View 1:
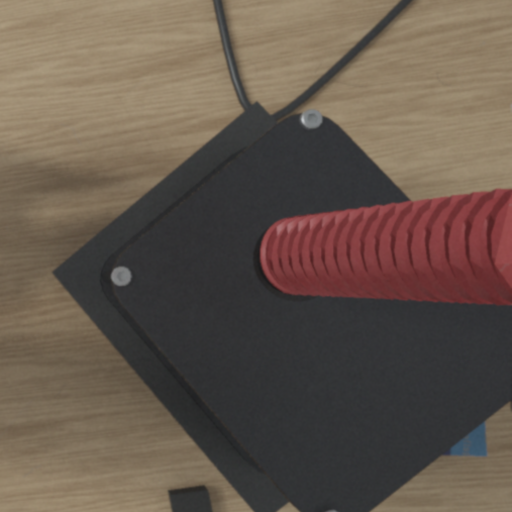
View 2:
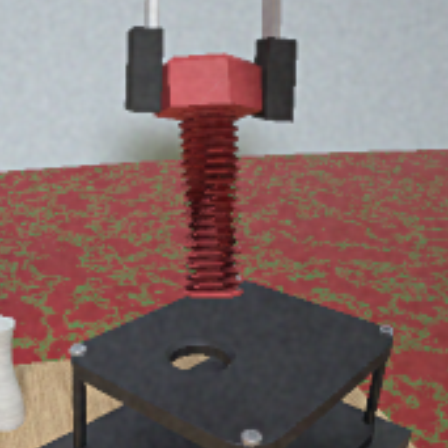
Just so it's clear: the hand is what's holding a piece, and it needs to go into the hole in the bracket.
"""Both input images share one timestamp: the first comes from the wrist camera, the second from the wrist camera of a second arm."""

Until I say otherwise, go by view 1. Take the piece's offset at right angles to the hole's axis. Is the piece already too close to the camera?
Yes
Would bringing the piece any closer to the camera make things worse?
Yes
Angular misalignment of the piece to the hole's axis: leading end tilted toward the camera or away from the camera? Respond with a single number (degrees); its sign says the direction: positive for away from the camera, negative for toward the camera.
-18
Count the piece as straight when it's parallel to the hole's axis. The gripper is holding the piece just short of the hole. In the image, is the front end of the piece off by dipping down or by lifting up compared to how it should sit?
up
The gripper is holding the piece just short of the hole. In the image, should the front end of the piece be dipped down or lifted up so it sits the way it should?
down
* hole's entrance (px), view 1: (296, 259)
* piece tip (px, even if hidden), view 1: (291, 255)
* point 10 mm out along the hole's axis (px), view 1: (312, 258)
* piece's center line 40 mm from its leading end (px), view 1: (459, 248)
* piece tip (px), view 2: (213, 294)
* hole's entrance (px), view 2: (200, 354)
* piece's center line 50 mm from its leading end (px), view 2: (208, 137)
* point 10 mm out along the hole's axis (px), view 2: (202, 329)
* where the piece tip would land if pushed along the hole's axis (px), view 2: (207, 373)
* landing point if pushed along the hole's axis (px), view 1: (250, 259)
